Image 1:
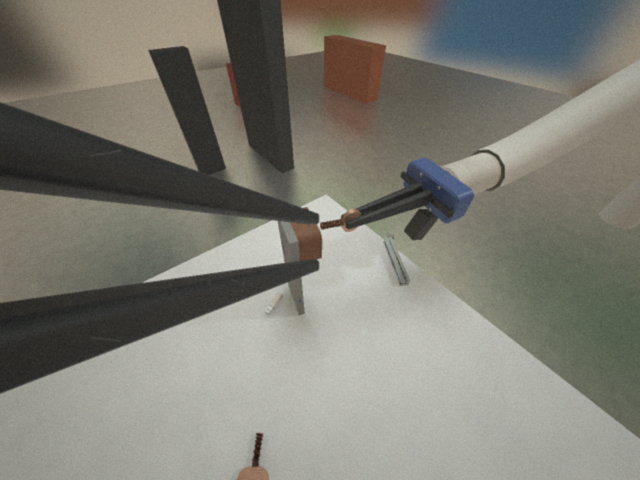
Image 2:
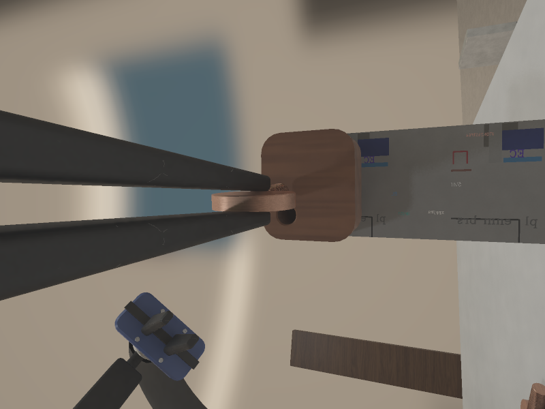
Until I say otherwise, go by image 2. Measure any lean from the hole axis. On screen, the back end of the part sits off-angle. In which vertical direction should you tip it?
Up
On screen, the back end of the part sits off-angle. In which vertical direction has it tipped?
Down
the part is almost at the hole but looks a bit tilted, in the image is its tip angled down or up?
its tip is angled up.
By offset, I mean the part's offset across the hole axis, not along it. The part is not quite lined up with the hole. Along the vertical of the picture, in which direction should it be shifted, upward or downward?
Downward
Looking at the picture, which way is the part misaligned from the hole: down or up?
Up
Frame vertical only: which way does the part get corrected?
Toward the bottom
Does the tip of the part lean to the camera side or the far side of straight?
It leans to the far side, by 4°.
